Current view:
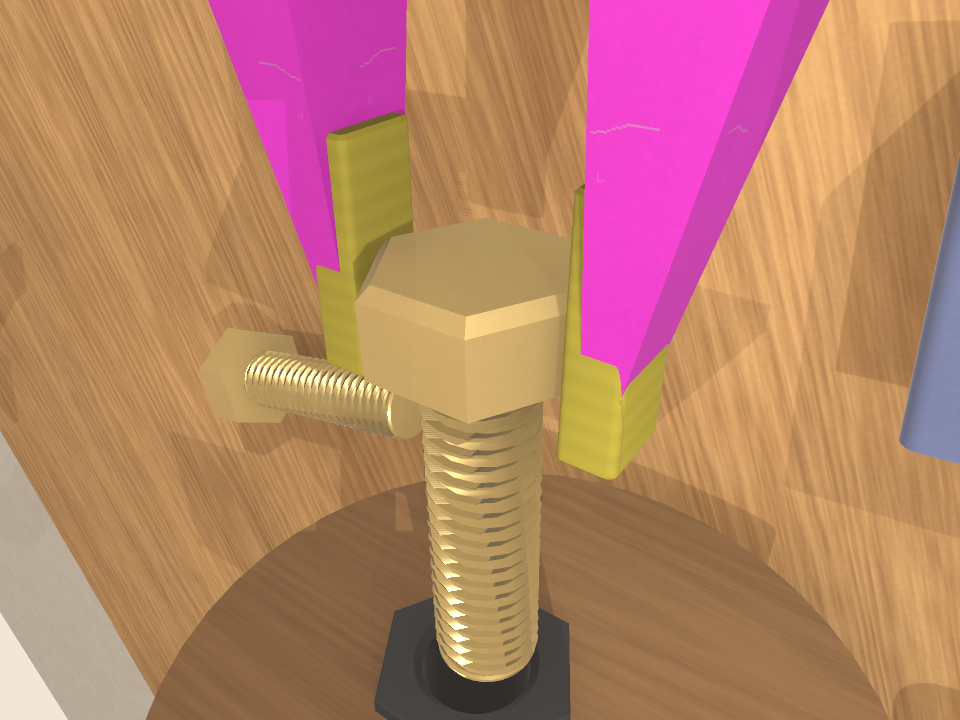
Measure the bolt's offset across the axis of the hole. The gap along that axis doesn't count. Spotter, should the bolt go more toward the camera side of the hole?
Yes

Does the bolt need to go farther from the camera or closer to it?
Closer to the camera, by 3 mm.

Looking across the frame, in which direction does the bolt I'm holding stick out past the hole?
To the right.

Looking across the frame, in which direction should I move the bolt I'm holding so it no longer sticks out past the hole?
To the left.
